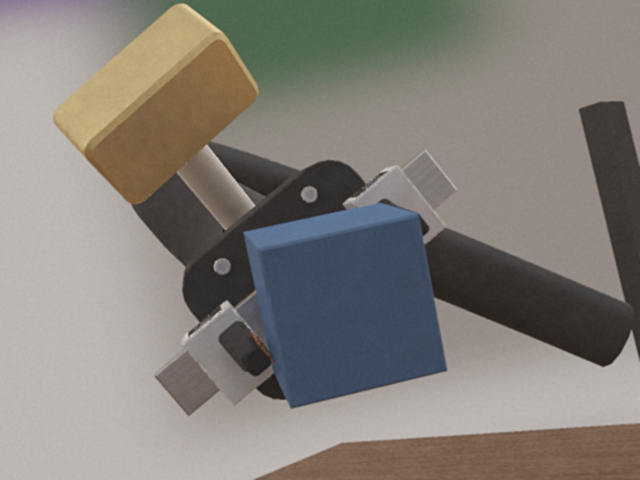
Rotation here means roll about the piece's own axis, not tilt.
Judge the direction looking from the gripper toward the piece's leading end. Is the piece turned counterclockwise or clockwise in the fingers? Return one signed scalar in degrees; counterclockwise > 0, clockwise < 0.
27
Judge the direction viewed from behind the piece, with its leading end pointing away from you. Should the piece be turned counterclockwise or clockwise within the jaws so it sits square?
clockwise
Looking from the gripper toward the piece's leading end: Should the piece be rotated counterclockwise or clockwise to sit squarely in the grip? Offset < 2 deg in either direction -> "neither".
clockwise
